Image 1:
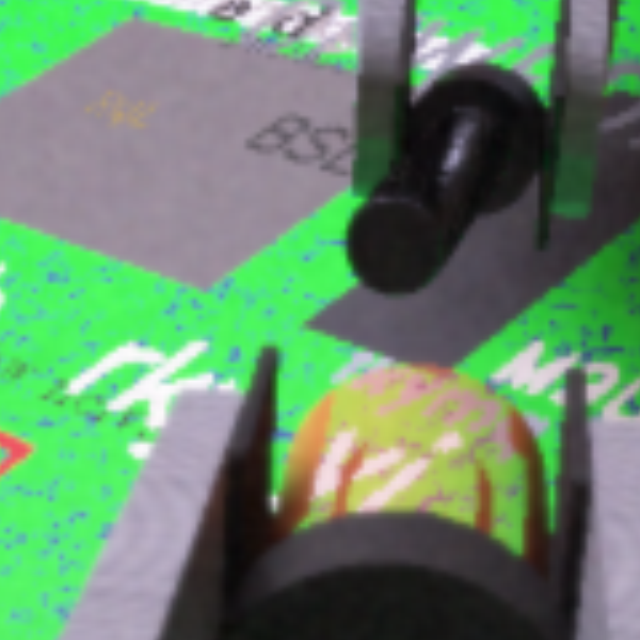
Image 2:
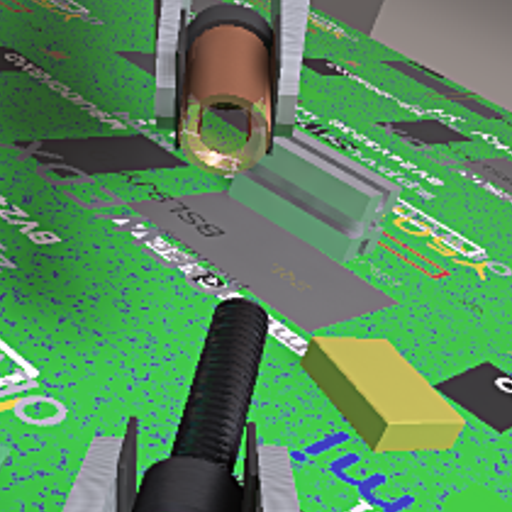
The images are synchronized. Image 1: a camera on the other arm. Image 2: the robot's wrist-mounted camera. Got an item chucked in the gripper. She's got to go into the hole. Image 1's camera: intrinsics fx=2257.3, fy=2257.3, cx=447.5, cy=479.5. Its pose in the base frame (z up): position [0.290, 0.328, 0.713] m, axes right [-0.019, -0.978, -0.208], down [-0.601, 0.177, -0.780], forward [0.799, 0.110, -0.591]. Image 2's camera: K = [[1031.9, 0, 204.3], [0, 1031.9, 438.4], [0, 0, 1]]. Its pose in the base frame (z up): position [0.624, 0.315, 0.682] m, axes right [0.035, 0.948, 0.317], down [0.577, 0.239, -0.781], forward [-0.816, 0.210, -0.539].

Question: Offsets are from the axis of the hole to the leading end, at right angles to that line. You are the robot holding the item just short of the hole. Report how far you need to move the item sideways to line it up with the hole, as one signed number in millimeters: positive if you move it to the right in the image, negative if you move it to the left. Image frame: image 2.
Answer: -5 mm

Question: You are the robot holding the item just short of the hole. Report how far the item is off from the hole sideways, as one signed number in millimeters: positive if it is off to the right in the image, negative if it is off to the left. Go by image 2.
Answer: +5 mm

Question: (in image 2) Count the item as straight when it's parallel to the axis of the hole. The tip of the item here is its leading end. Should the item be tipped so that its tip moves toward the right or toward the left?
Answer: Its tip should move toward the left.

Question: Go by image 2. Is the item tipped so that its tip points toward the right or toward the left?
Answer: Its tip points toward the right.
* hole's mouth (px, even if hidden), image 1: (415, 488)
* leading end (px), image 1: (392, 247)
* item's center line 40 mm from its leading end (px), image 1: (471, 144)
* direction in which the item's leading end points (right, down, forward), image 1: [-0.19, 0.37, -0.91]
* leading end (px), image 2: (241, 318)
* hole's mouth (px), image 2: (224, 135)
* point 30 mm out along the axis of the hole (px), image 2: (219, 225)
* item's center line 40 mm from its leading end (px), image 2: (191, 501)
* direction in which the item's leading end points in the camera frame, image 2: [0.20, -0.73, 0.65]
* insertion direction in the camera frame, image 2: [0.04, -0.75, 0.66]
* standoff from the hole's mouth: 55 mm
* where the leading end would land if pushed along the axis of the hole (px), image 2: (246, 136)
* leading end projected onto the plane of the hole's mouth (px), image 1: (350, 481)
